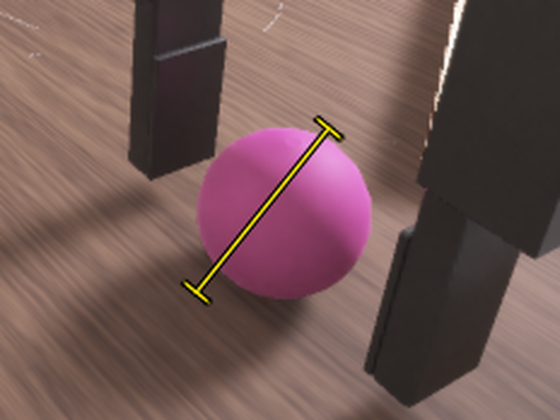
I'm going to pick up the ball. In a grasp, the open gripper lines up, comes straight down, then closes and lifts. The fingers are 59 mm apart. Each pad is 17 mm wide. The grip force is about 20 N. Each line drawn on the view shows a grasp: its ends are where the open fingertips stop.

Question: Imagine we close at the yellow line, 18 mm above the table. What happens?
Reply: It's held firmly, and lifts cleanly.
